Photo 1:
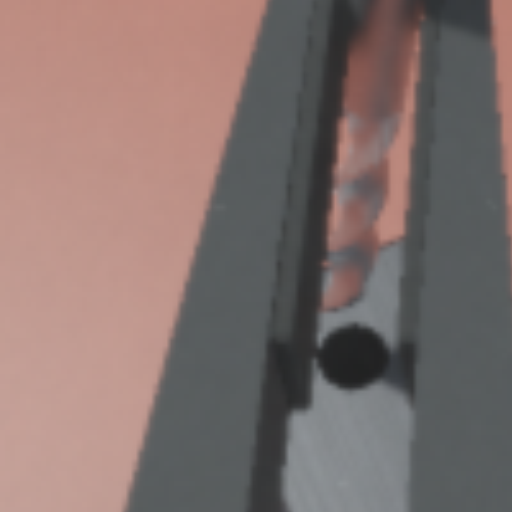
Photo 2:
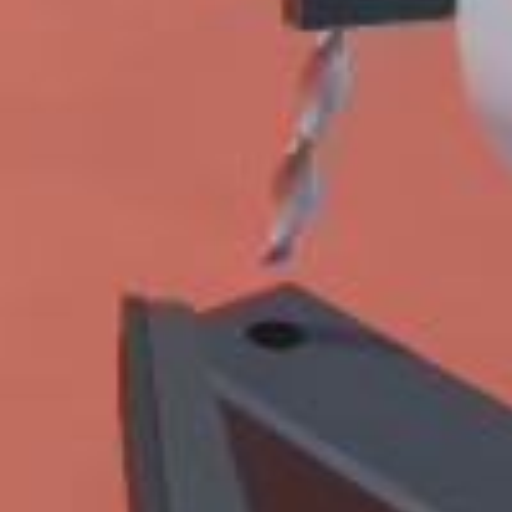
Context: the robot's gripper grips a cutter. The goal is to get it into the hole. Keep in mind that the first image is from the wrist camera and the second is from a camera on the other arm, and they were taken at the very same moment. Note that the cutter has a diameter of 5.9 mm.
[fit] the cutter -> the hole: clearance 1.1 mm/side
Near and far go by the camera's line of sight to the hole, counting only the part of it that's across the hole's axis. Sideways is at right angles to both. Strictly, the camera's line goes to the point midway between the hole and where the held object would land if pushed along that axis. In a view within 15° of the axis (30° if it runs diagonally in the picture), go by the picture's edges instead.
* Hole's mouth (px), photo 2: (277, 334)
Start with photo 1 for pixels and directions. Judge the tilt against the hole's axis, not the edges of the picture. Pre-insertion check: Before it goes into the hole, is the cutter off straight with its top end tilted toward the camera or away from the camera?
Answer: Its top end is tilted 4.5° toward the camera.
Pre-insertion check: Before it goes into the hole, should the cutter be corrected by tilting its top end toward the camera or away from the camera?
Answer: Its top end should be tilted 4.5° away from the camera.
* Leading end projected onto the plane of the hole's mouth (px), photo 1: (353, 335)
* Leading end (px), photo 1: (341, 297)
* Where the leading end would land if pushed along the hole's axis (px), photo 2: (271, 325)
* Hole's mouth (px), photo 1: (353, 356)
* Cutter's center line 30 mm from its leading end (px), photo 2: (331, 43)
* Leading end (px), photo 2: (274, 257)
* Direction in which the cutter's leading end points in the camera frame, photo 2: [-0.17, 0.87, 0.46]
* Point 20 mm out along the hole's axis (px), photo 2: (284, 196)
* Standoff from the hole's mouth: 1.00 cm
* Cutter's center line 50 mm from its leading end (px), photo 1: (377, 61)
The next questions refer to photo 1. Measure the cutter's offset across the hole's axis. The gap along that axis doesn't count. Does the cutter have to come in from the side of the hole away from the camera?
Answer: Yes
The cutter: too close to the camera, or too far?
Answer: Too far
